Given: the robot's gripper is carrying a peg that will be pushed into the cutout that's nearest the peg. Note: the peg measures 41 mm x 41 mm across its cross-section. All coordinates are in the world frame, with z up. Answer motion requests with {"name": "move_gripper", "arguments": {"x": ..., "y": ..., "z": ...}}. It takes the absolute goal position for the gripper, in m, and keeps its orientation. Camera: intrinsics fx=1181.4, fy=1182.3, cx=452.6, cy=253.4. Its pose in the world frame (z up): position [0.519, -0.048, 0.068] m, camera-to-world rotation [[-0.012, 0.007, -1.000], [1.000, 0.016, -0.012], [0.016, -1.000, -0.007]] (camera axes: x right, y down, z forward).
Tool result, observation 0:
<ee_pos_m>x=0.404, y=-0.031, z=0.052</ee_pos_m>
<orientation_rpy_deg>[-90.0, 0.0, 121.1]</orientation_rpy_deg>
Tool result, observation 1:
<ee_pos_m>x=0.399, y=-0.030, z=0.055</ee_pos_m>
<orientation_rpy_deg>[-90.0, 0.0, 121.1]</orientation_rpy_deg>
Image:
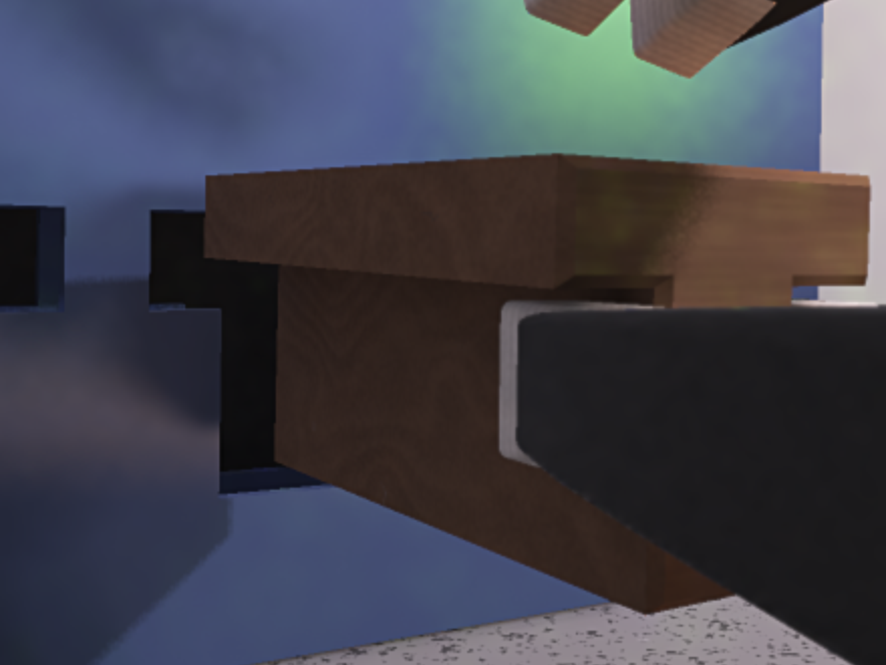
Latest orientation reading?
[-90.0, 0.0, 121.1]
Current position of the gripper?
x=0.399, y=-0.030, z=0.055
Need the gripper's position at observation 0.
x=0.404, y=-0.031, z=0.052
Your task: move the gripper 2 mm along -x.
{"name": "move_gripper", "arguments": {"x": 0.397, "y": -0.030, "z": 0.055}}
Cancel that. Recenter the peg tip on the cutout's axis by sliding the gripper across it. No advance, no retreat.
{"name": "move_gripper", "arguments": {"x": 0.399, "y": -0.030, "z": 0.049}}
